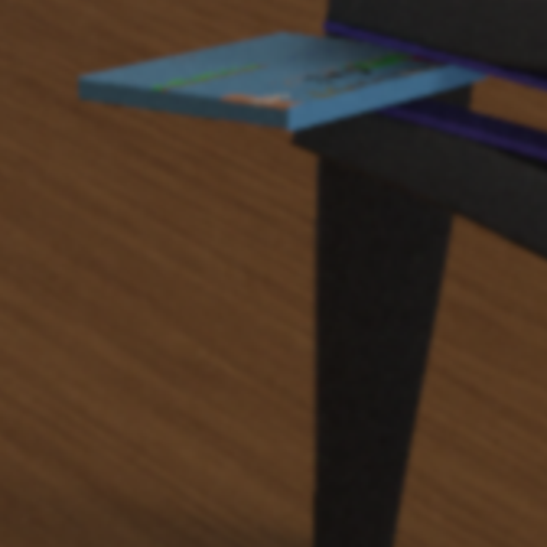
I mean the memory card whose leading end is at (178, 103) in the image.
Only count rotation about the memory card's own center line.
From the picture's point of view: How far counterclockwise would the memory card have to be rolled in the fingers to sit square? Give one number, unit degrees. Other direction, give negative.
-10
